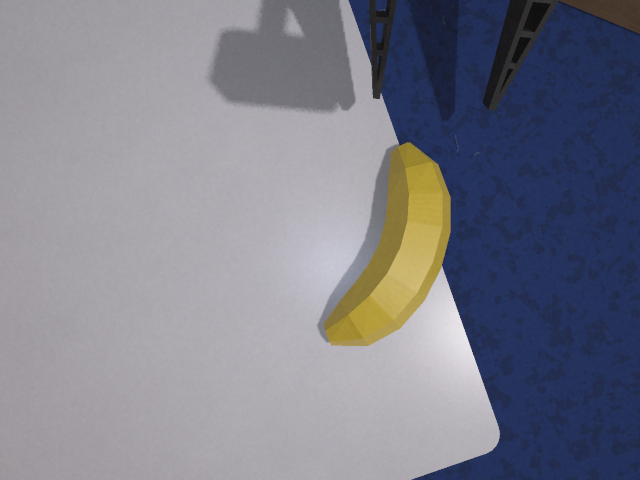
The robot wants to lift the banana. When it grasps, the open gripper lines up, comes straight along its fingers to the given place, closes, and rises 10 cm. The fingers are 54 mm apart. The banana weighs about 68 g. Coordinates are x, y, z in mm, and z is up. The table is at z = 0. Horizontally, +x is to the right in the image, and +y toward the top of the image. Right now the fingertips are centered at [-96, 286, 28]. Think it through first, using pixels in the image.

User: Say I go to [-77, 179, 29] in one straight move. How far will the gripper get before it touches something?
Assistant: Path of the gripper's tip: [432, 100] to [475, 315]
Height above the table: 28 mm to 29 mm
After 60 mm, a finger hits the banana at [400, 204].
Answer: About 60 mm
